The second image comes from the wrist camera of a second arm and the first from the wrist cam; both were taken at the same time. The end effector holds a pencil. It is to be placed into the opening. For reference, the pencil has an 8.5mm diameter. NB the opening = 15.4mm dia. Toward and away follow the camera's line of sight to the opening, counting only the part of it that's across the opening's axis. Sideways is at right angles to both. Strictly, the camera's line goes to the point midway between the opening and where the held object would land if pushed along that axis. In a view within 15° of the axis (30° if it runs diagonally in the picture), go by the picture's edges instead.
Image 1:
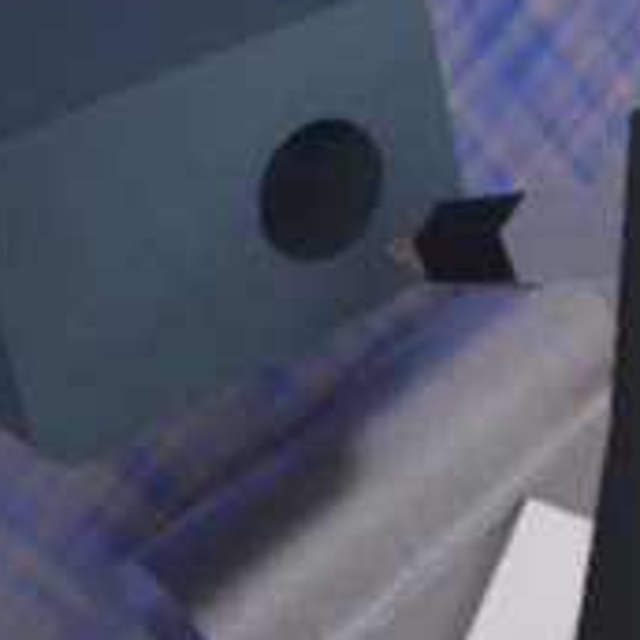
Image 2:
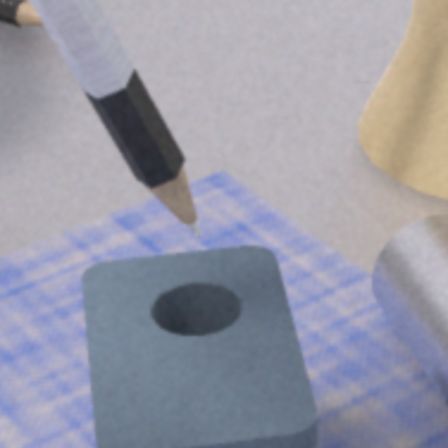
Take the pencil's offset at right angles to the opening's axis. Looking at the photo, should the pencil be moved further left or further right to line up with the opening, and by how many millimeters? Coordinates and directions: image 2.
Further left, 1.3 mm
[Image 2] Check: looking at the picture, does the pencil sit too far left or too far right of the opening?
Too far right
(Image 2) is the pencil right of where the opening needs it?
yes
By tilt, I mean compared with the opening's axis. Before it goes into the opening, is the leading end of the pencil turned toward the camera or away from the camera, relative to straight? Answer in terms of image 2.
away
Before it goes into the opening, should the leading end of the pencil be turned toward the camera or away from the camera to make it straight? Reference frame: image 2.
toward
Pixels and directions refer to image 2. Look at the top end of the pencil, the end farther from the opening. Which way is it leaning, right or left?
Left
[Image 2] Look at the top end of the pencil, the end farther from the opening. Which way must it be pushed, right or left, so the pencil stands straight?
Right
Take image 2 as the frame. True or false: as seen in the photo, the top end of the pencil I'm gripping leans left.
True
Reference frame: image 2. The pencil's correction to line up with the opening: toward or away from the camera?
Away
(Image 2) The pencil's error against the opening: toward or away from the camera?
Toward
